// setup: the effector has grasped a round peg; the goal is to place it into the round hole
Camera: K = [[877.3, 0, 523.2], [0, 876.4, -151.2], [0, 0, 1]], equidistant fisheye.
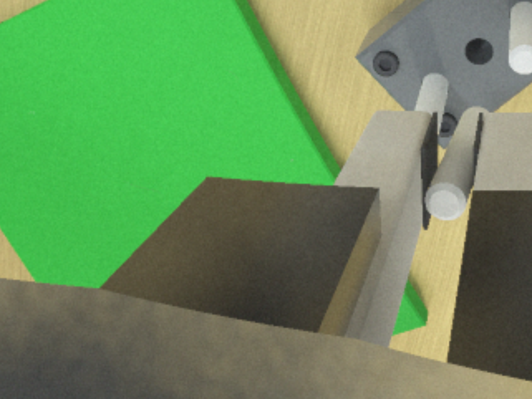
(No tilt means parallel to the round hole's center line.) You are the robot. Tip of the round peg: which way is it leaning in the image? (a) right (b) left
a

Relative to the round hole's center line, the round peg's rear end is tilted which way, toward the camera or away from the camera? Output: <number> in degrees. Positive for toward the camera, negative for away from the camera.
6

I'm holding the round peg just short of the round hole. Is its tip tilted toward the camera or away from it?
Away from the camera.

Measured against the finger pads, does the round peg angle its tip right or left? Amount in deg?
Right, 4°
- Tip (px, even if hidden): (477, 120)
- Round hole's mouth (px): (479, 51)
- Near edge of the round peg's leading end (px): (479, 109)
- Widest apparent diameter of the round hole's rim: 29 px
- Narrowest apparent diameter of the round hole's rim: 26 px
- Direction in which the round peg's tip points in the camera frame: [0.07, -0.01, 1.00]
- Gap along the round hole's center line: 37.6 mm
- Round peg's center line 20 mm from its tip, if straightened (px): (472, 170)
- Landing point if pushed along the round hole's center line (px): (485, 51)
